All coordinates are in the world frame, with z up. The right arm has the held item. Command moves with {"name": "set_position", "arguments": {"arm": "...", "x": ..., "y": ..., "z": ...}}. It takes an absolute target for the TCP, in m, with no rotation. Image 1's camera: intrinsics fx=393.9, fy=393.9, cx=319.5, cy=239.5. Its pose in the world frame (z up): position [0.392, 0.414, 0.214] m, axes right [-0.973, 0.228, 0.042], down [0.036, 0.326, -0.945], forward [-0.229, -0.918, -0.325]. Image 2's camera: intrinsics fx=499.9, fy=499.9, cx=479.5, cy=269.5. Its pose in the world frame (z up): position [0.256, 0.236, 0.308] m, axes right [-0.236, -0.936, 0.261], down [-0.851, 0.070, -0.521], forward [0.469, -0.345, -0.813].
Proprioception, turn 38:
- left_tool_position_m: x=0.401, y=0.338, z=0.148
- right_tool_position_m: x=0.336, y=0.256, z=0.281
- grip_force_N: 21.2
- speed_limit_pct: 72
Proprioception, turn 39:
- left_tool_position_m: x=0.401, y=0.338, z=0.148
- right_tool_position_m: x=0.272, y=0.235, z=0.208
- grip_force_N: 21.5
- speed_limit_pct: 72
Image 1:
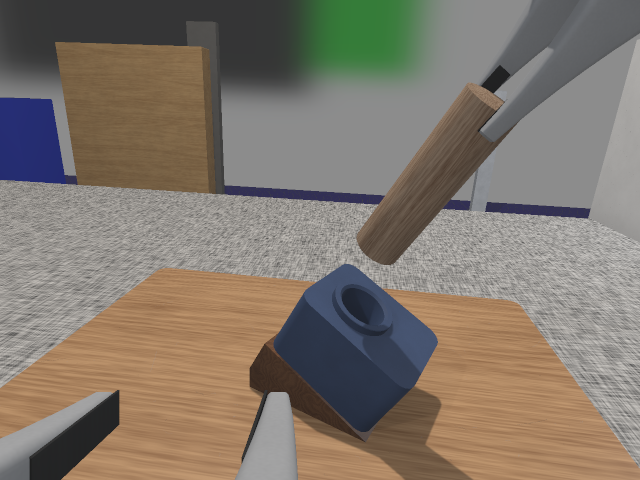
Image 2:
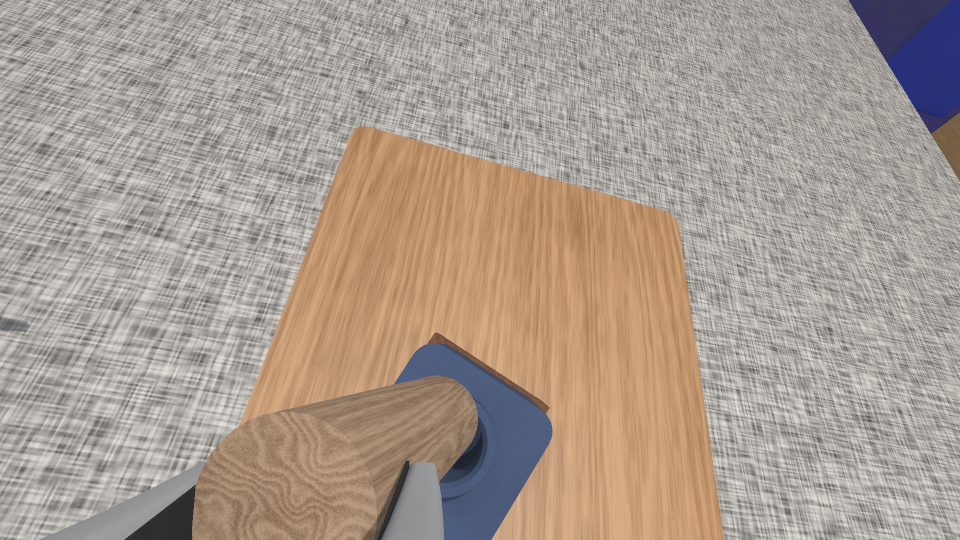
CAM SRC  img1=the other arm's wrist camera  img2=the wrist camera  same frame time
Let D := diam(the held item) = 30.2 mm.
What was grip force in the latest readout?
21.5 N
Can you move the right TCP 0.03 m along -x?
{"name": "set_position", "arguments": {"arm": "right", "x": 0.242, "y": 0.235, "z": 0.208}}
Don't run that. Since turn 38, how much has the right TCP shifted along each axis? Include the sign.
x=-0.064, y=-0.021, z=-0.073
